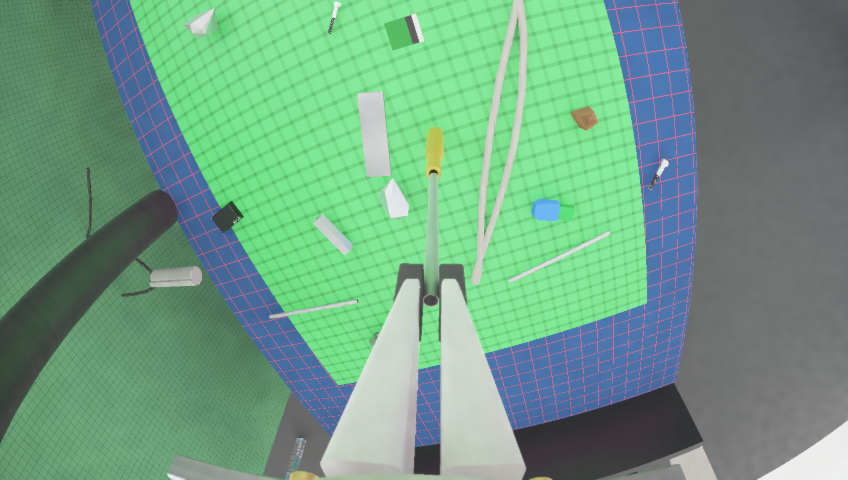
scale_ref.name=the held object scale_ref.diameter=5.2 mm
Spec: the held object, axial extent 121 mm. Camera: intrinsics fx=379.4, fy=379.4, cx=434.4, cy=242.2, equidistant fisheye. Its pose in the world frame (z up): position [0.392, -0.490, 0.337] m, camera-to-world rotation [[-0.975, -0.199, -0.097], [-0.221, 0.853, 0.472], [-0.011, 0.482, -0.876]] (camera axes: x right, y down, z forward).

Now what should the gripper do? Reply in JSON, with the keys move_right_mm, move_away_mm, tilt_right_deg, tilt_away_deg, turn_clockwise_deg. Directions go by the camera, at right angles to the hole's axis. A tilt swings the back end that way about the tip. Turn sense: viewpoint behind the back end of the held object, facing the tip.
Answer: {"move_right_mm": -0.2, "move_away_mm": 0.0, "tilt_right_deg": 0, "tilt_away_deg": 0, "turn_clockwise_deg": 0}

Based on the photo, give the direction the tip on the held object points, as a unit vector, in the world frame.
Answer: [0.01, 0.00, -1.00]

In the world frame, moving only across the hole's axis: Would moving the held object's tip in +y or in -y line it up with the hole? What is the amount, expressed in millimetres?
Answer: 0.1 mm +y

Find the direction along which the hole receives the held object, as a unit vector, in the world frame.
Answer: [0.00, 0.00, -1.00]
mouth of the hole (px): [433, 173]
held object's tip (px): [433, 176]
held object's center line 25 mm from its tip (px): [433, 191]
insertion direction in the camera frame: [0.01, -0.48, 0.88]
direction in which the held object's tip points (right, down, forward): [0.00, -0.48, 0.88]
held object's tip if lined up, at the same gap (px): [433, 176]
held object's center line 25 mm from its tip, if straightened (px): [432, 191]
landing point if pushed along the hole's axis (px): [433, 173]
